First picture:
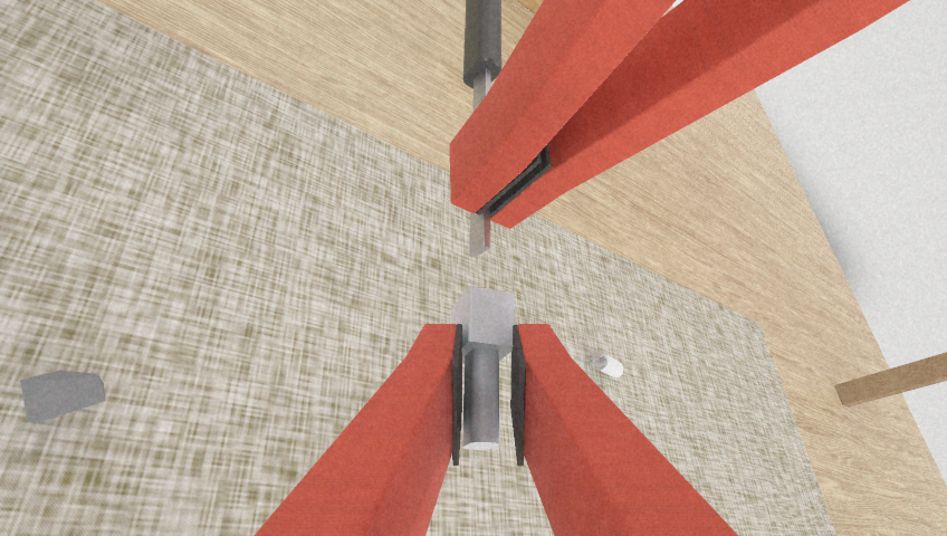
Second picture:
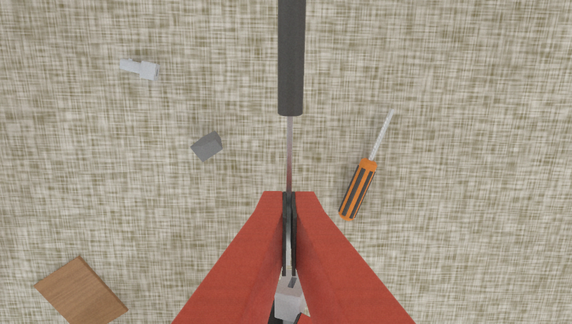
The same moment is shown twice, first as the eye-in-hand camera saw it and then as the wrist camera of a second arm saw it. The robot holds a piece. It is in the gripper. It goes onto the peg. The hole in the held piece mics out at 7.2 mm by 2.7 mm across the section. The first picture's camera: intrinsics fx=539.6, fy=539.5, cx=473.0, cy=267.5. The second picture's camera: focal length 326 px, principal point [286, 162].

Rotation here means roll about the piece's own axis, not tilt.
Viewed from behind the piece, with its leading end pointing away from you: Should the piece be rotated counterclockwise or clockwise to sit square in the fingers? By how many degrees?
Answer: counterclockwise, 19.0°
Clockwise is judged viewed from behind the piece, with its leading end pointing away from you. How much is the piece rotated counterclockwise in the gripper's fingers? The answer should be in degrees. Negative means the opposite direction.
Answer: -19.0
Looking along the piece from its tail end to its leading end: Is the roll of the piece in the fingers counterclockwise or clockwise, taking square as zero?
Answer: clockwise
